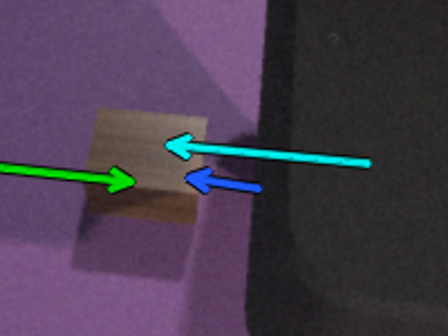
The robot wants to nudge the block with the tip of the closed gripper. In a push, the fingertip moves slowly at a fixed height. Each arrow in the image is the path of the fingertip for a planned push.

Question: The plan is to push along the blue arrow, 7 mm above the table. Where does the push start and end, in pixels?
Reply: From [258, 188] to [189, 177]

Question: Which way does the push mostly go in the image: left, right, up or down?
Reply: left

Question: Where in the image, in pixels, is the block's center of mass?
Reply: [147, 166]

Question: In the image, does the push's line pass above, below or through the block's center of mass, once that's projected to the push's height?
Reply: Through it

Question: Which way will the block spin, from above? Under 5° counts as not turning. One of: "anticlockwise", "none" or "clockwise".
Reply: none
